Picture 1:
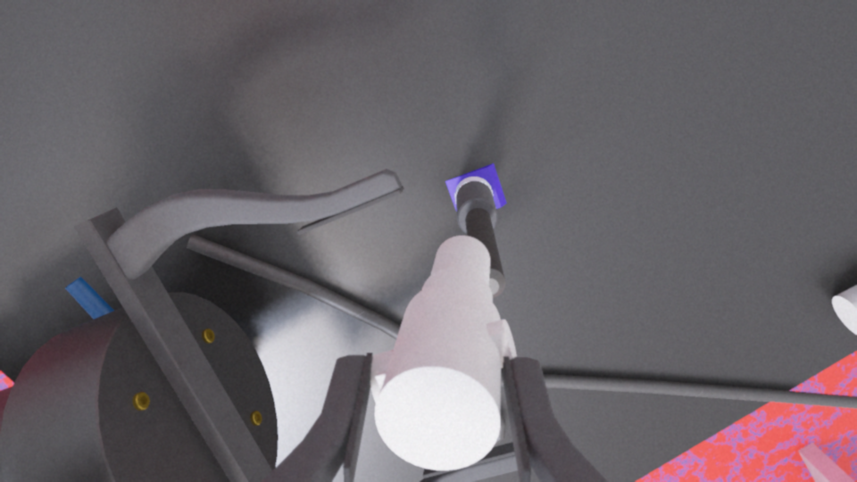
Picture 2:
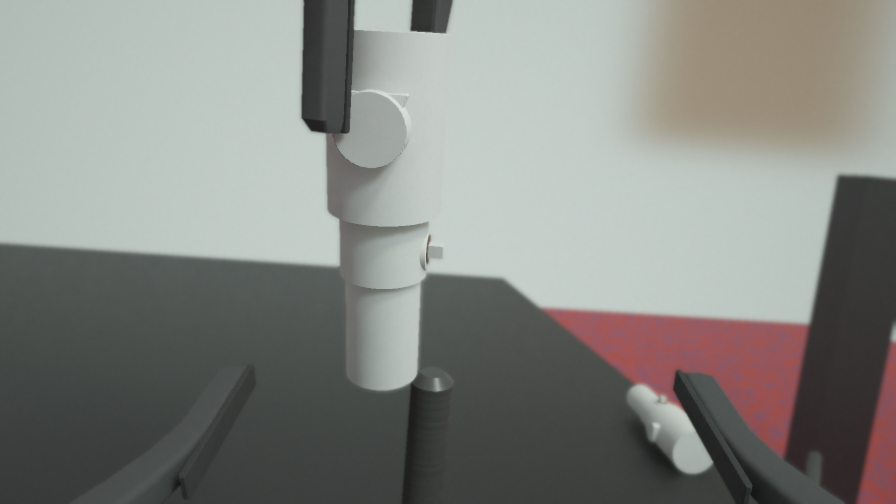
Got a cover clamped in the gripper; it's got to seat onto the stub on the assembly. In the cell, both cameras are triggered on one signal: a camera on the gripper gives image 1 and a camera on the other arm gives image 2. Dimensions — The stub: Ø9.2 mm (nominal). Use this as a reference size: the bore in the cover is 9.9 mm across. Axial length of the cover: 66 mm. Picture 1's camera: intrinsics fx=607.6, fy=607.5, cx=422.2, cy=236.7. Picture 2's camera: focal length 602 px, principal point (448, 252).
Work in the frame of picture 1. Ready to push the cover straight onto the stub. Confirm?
No. Tilt the cover's tail end 6 degrees right, pivoting on its leading end. Move the cover 6 mm right and 9 mm away from the camera. Then guide it straight on.
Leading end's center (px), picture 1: (462, 260)
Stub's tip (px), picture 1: (489, 286)
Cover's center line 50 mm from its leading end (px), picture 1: (445, 365)
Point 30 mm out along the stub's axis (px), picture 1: (499, 344)
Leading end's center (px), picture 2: (381, 371)
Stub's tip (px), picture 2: (433, 372)
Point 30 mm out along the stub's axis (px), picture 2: (445, 236)
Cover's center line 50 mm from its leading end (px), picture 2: (385, 128)
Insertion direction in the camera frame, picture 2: [-0.09, 0.96, 0.26]
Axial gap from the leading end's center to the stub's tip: 1 mm
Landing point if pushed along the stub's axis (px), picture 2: (381, 375)
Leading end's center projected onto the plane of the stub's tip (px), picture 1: (462, 259)
